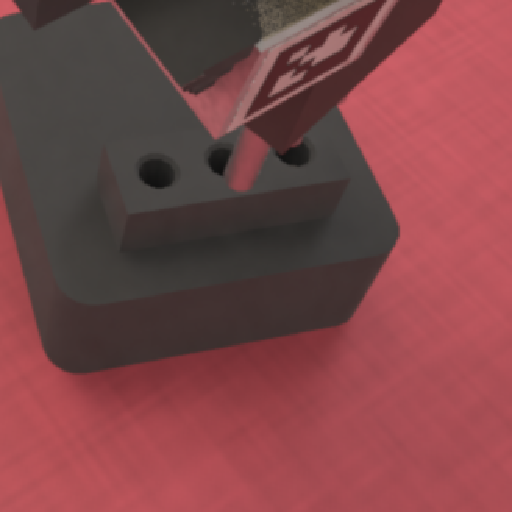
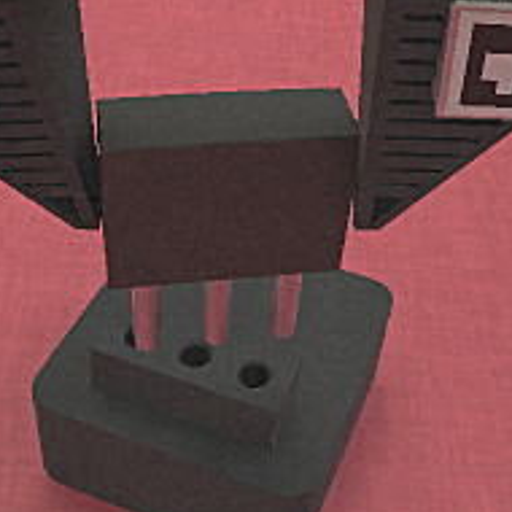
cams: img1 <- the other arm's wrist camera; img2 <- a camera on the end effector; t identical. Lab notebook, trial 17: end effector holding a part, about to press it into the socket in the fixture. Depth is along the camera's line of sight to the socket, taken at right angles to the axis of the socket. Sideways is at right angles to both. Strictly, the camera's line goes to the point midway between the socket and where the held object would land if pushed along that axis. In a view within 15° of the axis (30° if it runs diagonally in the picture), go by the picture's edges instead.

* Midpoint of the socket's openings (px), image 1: (226, 160)
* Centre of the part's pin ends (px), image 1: (287, 134)
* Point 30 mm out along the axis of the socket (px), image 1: (267, 39)
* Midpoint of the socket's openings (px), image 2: (195, 353)
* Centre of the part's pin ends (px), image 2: (215, 334)
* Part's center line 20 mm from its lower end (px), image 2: (219, 252)
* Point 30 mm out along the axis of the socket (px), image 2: (201, 232)
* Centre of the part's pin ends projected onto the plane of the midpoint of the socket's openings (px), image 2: (212, 381)
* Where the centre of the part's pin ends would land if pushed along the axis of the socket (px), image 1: (269, 179)
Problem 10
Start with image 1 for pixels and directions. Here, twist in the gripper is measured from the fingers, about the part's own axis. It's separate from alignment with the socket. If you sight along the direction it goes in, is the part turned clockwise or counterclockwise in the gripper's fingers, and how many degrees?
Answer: Counterclockwise, 12.2 degrees
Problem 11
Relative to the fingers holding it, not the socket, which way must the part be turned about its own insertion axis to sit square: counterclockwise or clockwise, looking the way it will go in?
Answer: Clockwise
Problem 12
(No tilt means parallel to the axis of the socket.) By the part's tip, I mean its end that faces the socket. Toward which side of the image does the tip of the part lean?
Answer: Left
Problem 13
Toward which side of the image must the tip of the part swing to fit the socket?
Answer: Right
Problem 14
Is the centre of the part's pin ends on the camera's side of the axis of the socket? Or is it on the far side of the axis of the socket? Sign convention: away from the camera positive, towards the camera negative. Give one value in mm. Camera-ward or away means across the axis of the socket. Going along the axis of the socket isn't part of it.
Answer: -1
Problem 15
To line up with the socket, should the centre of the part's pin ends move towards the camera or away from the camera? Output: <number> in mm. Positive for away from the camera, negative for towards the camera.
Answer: 1
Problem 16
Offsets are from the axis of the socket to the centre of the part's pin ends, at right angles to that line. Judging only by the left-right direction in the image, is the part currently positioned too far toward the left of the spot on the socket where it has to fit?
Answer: No
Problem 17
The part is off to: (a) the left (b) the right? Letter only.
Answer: b
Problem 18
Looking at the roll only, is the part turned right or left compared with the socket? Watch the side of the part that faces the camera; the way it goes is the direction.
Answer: Right
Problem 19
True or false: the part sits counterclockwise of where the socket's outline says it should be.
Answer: True.
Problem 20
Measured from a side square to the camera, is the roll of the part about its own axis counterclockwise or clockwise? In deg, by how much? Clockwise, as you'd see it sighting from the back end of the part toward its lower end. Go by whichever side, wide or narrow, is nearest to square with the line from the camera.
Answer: 18.0 degrees clockwise
